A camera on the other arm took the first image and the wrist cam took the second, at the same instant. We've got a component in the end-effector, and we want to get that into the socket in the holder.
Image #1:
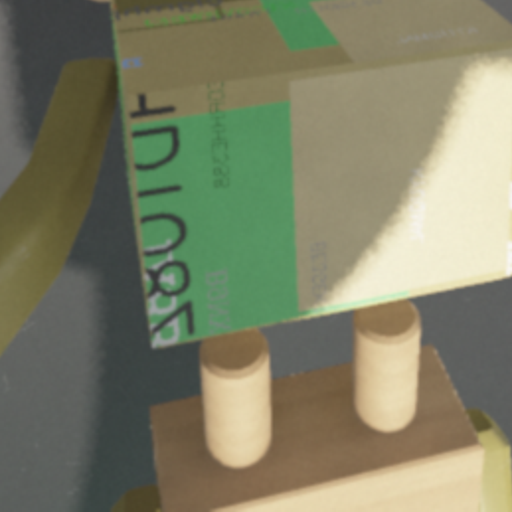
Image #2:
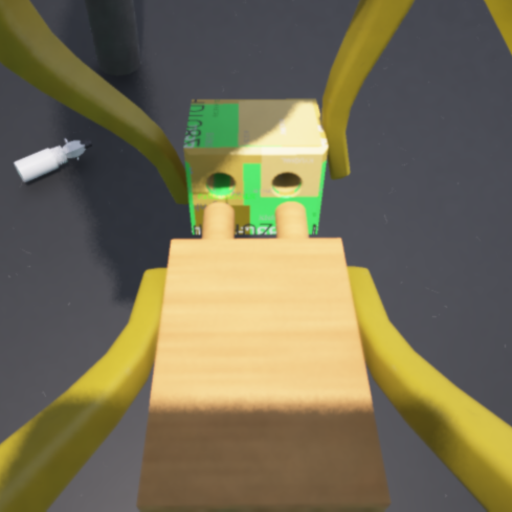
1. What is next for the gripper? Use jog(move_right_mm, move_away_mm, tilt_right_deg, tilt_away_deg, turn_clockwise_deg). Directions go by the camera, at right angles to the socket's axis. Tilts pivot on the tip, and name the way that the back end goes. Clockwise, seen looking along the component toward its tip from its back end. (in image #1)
jog(-0.1, 0.0, 1, -6, 0)
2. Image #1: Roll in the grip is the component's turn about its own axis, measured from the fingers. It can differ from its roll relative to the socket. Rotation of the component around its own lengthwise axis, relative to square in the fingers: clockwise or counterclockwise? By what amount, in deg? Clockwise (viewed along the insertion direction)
0°
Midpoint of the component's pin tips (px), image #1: (311, 329)
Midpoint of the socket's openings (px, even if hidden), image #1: (308, 249)
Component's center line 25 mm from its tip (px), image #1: (312, 482)
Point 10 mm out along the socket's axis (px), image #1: (310, 326)
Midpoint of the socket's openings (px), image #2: (253, 185)
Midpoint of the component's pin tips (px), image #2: (254, 210)
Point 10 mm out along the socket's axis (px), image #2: (254, 209)
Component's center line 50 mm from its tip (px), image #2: (260, 417)
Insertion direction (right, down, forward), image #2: [-0.01, -0.63, 0.77]
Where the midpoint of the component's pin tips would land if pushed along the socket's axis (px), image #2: (253, 185)
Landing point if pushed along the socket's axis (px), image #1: (309, 249)
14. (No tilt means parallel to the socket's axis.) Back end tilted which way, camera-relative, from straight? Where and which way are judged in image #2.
Away from the camera.
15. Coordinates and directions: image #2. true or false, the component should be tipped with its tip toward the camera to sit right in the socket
false
